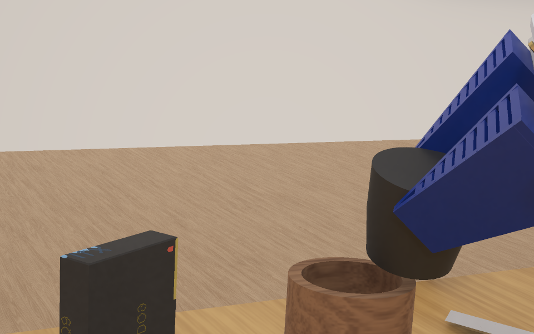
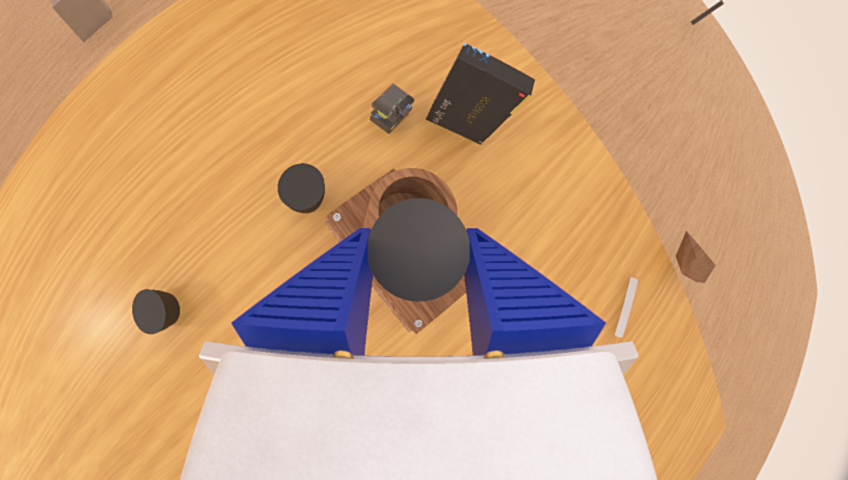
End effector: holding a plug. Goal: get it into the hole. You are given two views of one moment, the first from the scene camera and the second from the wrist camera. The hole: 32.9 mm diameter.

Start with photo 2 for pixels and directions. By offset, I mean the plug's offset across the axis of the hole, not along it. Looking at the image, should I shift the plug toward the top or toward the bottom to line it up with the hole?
Shift it toward the top of the image.

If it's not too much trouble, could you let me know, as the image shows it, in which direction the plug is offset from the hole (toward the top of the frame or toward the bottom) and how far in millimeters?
Toward the bottom of the frame, 17.6 mm

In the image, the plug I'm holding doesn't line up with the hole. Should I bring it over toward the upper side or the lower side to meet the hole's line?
upper

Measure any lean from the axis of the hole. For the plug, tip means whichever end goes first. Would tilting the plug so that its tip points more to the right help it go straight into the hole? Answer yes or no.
no

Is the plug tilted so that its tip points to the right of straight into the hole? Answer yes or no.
yes

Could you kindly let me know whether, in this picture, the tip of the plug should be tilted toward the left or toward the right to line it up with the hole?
The tip should be tilted toward the left.

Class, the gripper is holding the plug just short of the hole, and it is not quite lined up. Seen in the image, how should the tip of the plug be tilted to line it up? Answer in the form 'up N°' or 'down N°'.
down 7°

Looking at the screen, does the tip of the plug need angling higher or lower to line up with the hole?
Lower

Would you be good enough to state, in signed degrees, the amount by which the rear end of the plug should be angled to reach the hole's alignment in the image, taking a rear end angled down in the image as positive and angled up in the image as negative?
-7°
